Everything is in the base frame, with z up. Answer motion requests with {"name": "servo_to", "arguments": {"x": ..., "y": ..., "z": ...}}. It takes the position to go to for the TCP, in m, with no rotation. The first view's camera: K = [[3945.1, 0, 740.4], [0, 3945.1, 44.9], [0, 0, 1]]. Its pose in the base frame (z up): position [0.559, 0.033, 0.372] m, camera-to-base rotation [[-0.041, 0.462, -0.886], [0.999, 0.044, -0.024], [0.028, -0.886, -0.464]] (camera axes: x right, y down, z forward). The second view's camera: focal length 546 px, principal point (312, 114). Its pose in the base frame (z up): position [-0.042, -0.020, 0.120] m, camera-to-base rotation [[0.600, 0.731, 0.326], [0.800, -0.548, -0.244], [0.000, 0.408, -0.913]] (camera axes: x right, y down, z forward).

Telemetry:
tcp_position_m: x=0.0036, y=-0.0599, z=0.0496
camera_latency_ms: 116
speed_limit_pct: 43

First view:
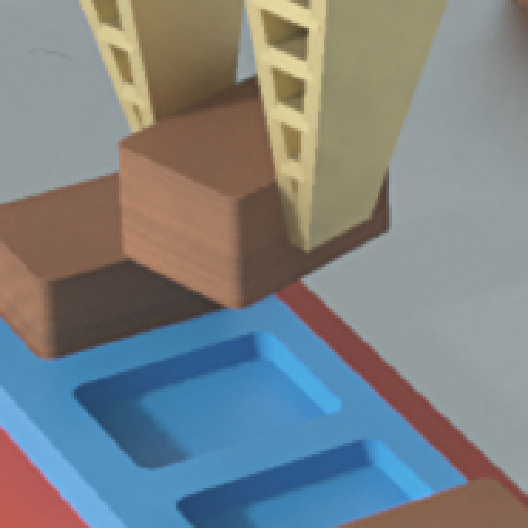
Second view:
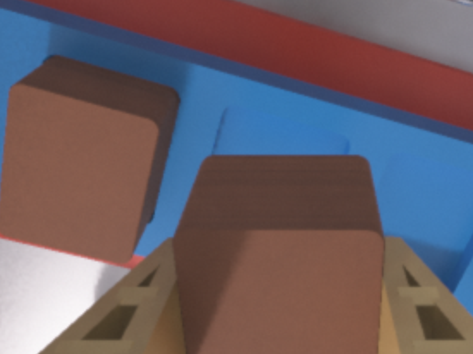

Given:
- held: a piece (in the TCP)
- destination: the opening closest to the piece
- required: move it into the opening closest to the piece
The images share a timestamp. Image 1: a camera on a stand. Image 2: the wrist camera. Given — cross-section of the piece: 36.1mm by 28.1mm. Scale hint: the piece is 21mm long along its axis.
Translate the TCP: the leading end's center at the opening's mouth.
{"name": "servo_to", "arguments": {"x": 0.0060, "y": -0.0690, "z": 0.0199}}

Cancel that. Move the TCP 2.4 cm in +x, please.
{"name": "servo_to", "arguments": {"x": 0.0276, "y": -0.0599, "z": 0.0496}}

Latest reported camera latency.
116 ms
